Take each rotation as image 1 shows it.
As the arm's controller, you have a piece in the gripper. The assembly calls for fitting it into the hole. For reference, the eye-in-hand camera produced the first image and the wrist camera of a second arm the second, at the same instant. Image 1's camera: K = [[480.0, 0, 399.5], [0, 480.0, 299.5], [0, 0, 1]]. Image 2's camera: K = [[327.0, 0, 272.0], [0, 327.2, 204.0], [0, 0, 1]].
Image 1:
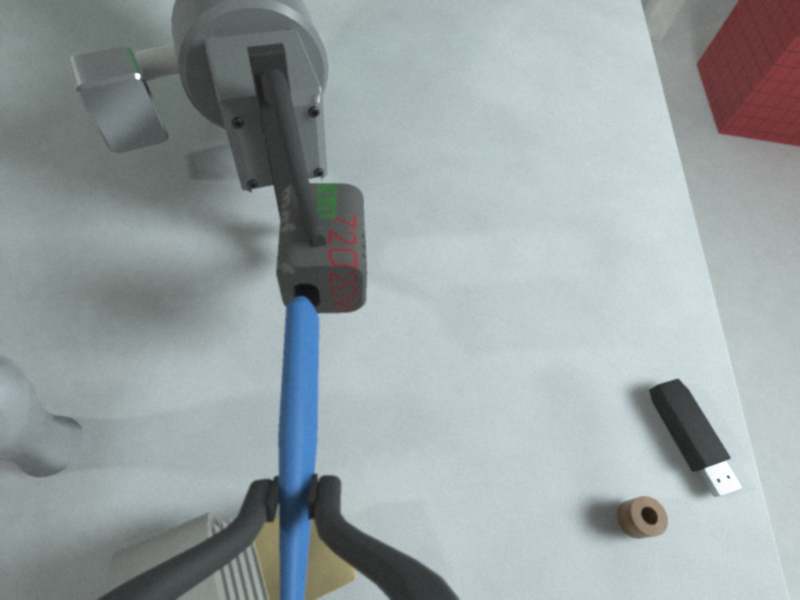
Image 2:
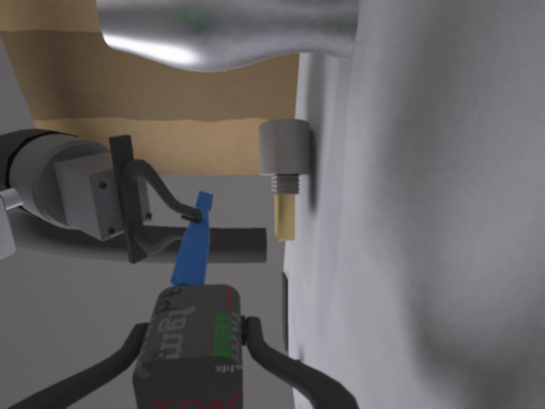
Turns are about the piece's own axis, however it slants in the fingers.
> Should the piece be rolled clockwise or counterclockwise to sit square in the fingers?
Clockwise
